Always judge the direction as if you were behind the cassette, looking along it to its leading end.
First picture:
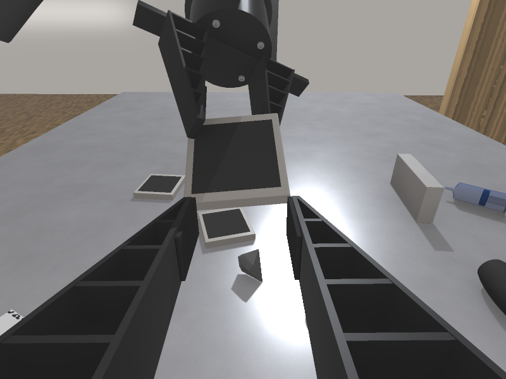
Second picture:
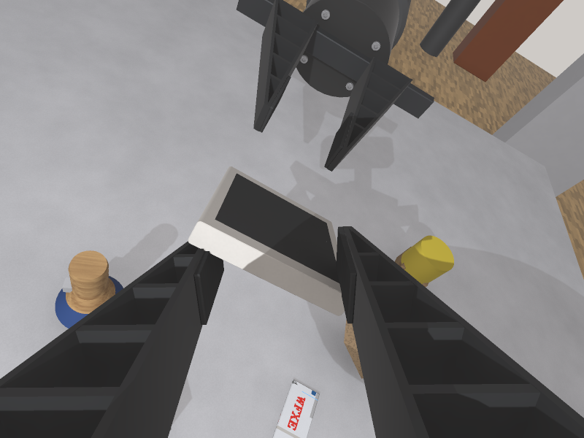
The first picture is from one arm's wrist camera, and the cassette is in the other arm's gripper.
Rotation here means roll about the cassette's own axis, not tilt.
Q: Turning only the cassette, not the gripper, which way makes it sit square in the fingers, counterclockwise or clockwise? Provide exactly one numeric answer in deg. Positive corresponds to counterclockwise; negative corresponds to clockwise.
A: +31
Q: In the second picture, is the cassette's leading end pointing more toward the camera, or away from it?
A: Away
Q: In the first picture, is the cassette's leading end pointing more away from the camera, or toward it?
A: Toward
